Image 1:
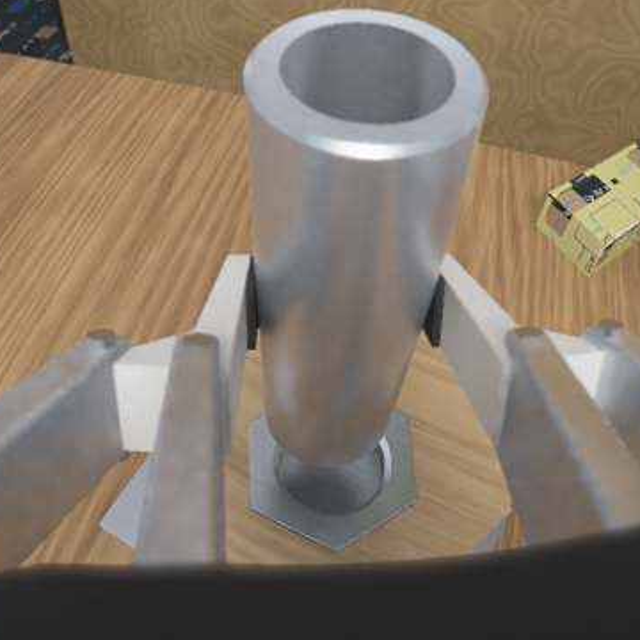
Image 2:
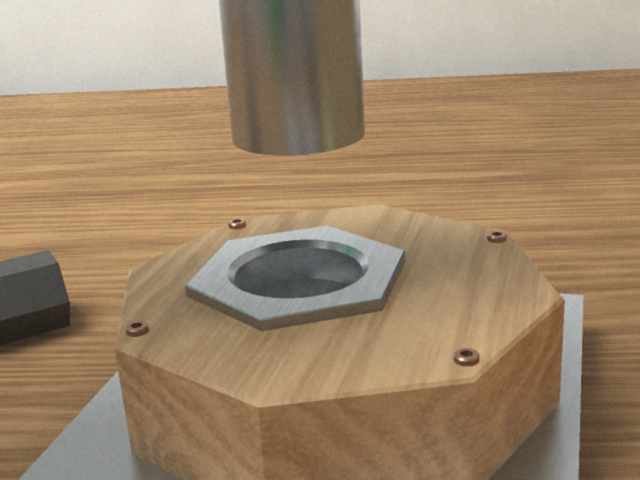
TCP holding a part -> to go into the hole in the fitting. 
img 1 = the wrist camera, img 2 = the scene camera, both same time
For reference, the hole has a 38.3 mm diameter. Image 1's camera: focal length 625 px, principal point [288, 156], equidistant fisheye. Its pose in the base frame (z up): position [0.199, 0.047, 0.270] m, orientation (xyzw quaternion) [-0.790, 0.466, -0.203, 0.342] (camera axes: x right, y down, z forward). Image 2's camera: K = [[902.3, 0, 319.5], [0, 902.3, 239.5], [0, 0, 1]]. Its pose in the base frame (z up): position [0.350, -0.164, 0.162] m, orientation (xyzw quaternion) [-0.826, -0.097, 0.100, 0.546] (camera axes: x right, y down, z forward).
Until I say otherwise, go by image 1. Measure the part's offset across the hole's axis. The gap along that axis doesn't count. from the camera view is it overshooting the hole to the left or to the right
to the left
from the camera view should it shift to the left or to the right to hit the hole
to the right
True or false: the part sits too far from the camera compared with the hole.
True
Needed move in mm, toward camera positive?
3.0 mm
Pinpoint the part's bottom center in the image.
[327, 409]
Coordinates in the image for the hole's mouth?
[332, 461]
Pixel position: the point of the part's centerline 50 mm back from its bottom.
[338, 325]
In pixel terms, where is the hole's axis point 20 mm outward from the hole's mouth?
[336, 441]
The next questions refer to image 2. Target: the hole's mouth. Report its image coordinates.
[297, 266]
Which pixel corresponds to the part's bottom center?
[298, 135]
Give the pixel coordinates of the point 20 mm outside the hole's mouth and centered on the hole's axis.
[293, 203]
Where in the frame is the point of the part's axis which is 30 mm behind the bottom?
[291, 29]
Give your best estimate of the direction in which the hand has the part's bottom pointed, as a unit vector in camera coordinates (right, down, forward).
[0.06, 0.92, 0.38]
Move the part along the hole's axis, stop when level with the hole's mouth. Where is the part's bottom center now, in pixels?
[307, 260]
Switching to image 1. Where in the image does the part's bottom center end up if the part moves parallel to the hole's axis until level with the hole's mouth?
[321, 451]
